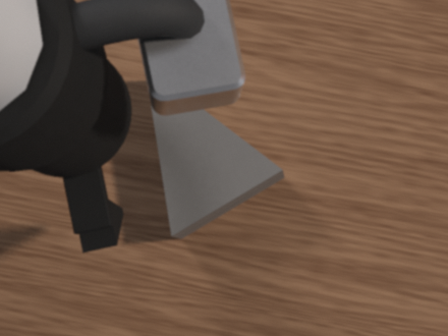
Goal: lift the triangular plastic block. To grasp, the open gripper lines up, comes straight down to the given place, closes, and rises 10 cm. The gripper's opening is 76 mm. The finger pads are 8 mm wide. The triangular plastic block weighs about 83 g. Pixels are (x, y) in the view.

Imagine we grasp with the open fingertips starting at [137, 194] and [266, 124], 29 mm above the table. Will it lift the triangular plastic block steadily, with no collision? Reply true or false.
true
